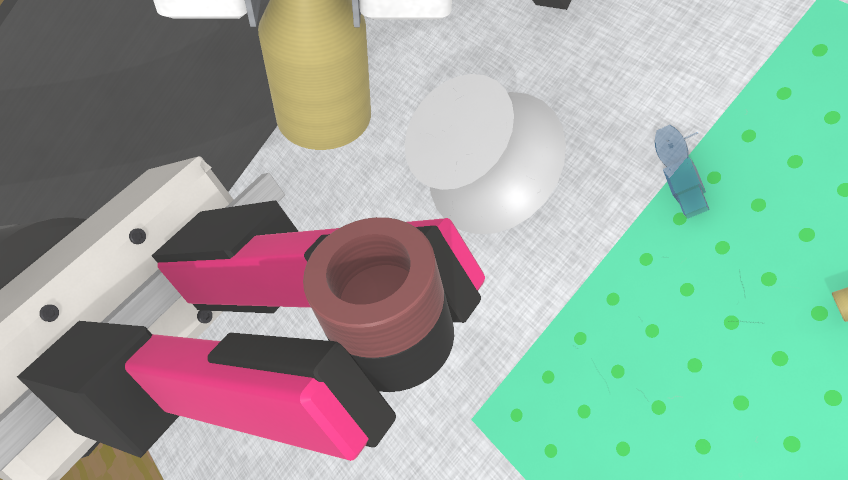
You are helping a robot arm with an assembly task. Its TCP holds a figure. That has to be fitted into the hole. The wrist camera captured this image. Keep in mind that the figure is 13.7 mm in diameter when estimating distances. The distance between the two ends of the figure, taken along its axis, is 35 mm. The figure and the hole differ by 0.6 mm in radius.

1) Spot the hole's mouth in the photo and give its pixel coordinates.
(368, 268)
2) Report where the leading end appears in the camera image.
(324, 116)
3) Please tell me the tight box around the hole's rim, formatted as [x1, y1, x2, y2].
[326, 234, 410, 304]
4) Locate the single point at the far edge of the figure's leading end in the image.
(313, 87)
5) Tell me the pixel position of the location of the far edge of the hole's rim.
(356, 237)
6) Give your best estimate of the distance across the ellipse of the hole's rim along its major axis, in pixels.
87 px
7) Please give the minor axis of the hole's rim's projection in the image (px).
67 px
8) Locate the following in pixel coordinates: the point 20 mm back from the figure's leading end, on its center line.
(309, 3)
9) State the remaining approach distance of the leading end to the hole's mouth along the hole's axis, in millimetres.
30.8 mm
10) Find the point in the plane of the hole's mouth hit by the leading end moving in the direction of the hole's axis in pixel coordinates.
(371, 244)
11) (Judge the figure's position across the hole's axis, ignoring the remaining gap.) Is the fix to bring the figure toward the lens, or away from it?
Toward the lens, 4.6 mm.
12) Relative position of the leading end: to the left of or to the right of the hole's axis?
Right
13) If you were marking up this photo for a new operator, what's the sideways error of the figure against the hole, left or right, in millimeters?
Right, 2.1 mm
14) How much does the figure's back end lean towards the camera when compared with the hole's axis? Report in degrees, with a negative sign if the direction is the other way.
7
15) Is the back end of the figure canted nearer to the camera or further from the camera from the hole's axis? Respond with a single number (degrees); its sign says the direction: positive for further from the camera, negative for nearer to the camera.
-7
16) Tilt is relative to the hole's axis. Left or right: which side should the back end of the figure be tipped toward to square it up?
Left
